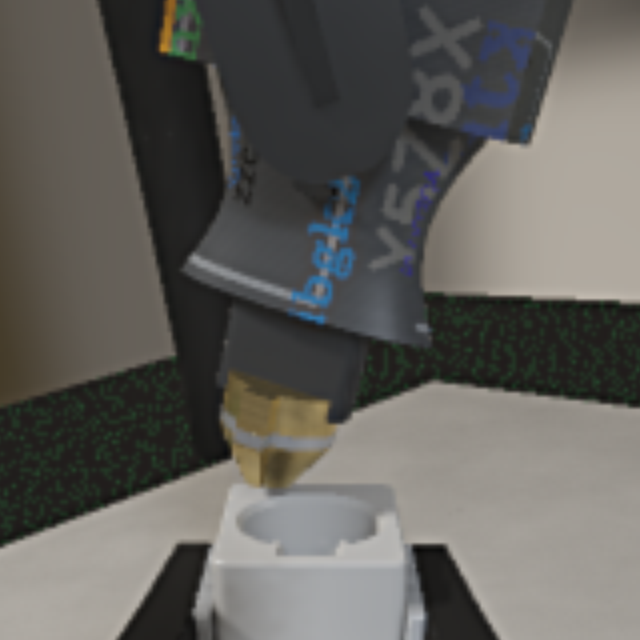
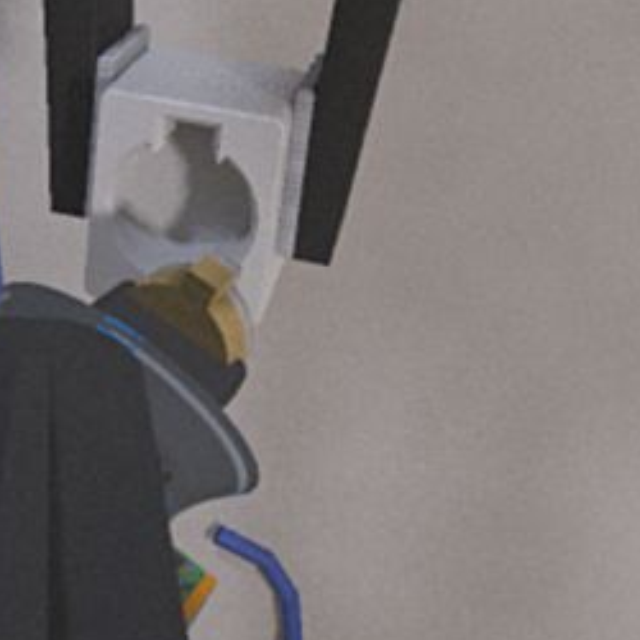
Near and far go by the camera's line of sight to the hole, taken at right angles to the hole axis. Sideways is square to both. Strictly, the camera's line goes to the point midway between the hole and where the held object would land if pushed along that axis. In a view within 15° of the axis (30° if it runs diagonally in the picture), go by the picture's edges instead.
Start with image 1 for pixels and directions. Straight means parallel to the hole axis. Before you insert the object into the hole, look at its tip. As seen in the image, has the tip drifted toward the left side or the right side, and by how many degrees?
The left side, 12.8 degrees
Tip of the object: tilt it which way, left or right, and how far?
12.8° to the right
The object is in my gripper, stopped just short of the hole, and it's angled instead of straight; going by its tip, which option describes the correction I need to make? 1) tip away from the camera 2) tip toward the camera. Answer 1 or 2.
2
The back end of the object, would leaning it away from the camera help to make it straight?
Yes
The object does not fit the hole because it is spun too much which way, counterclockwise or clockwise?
clockwise
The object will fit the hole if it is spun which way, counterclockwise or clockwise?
counterclockwise
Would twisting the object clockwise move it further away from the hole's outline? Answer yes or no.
Yes
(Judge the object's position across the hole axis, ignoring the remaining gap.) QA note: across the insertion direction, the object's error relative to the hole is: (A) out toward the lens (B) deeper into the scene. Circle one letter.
B
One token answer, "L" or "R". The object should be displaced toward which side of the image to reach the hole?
R
